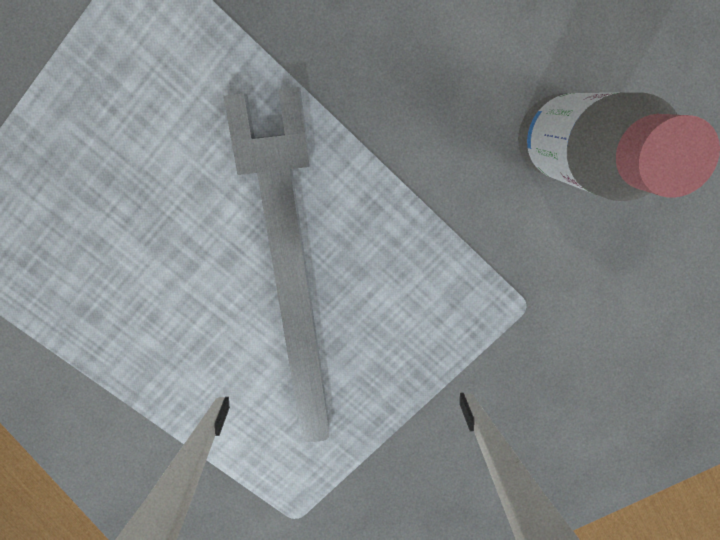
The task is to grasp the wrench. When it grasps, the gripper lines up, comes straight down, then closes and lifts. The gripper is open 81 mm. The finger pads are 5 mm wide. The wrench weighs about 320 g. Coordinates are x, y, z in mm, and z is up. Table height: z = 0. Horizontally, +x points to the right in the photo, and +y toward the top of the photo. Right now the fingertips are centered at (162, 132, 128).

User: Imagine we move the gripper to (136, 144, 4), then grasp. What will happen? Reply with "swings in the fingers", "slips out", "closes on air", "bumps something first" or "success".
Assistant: success

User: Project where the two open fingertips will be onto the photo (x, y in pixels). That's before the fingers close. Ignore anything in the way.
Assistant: (224, 263) and (368, 262)

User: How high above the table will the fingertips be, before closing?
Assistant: 4 mm
